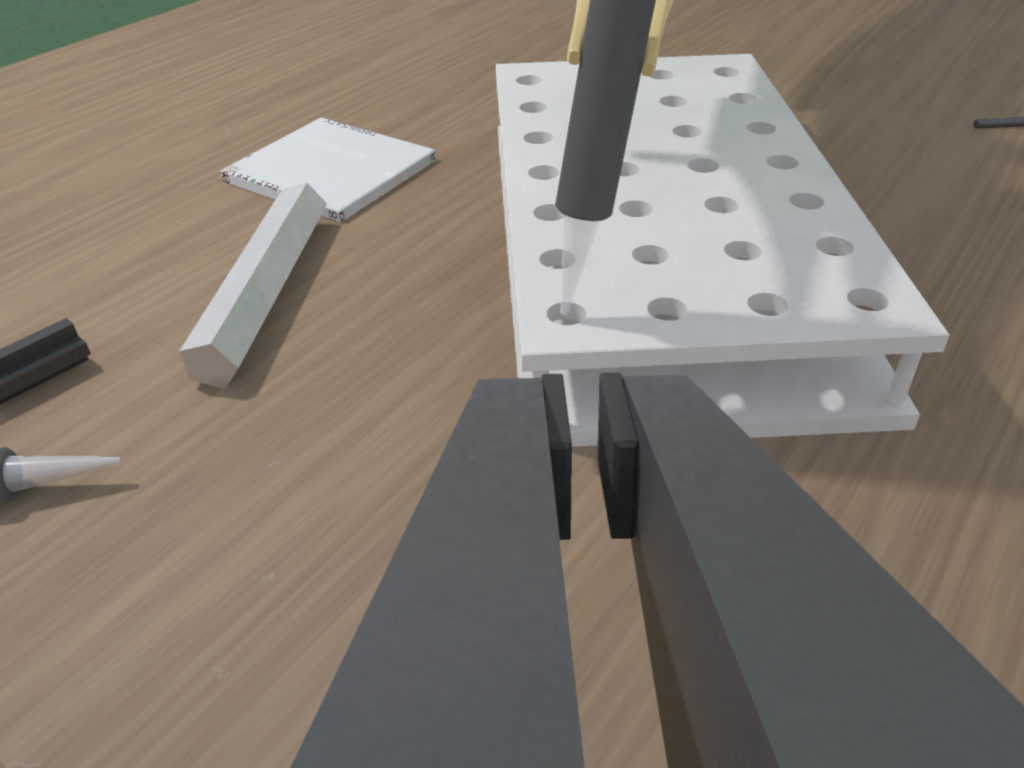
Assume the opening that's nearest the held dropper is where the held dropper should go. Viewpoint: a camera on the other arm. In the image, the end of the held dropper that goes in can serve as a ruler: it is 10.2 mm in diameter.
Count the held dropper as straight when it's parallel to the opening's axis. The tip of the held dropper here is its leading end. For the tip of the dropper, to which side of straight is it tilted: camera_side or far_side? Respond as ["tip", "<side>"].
["tip", "camera_side"]

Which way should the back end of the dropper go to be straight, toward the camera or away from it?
Toward the camera, by 12°.

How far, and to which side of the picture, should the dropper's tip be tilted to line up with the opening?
9° to the right

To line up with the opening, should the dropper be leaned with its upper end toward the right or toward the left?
Its upper end should be leaned toward the left.

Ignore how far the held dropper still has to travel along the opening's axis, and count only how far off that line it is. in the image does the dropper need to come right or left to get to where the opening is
right

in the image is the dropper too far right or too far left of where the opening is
too far left

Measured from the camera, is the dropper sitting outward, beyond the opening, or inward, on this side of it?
Inward
